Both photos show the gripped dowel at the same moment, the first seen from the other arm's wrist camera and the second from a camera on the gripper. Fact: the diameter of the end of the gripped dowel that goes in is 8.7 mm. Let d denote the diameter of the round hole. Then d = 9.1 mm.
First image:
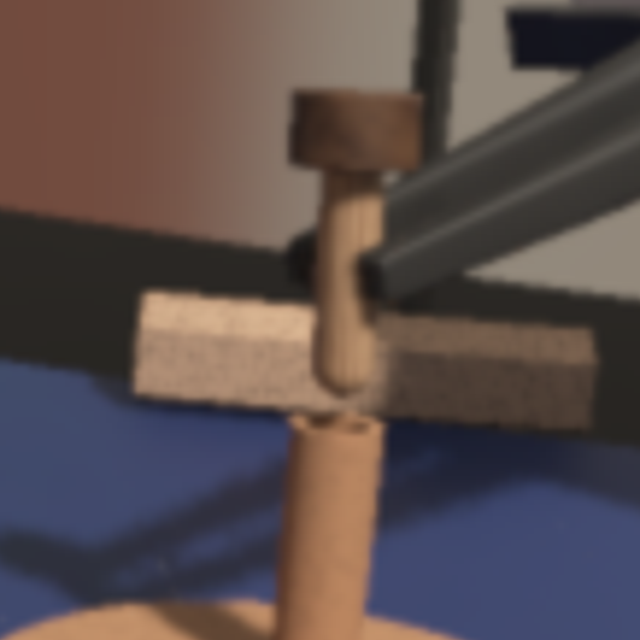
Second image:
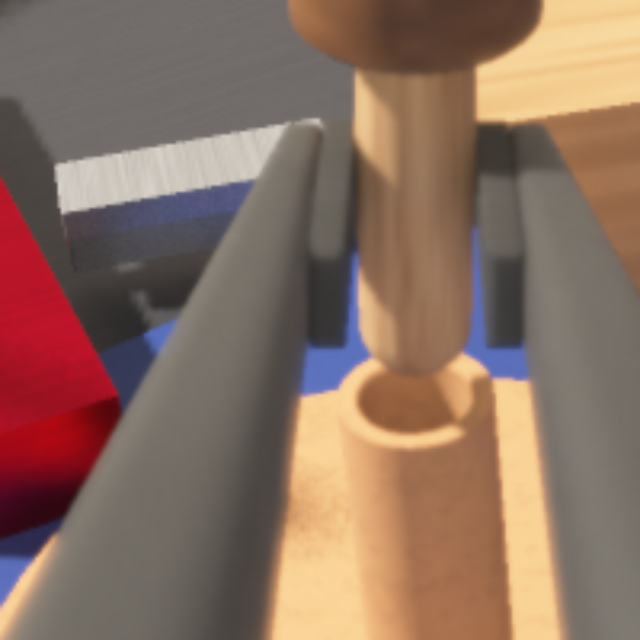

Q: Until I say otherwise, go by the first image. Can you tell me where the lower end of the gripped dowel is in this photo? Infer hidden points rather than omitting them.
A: (341, 396)
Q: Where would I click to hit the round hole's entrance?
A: (337, 423)
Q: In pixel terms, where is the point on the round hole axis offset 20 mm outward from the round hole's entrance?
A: (351, 281)
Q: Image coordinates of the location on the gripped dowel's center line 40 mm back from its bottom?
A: (355, 104)
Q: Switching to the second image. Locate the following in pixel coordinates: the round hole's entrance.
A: (415, 395)
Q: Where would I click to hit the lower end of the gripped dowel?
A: (416, 363)
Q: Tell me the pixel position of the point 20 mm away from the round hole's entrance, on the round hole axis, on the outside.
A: (394, 184)
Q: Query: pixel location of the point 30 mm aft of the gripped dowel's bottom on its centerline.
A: (416, 29)
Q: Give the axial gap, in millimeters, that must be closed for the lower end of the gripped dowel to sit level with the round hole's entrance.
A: 3.7 mm
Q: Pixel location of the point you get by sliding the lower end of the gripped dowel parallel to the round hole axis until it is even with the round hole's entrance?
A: (419, 400)
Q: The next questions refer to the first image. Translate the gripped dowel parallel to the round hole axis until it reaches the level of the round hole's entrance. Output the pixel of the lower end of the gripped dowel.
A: (338, 422)
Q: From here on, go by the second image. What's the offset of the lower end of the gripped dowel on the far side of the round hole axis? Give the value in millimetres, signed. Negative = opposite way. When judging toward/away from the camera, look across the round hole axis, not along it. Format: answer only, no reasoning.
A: -0.6
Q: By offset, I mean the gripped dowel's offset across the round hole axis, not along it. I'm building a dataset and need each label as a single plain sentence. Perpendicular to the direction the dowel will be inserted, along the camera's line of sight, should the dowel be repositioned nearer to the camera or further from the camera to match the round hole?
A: It should be repositioned further from the camera.
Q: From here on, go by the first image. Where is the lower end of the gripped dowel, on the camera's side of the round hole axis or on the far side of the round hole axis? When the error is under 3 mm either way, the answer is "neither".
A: neither
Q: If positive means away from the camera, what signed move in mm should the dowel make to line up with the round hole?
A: -0.7 mm
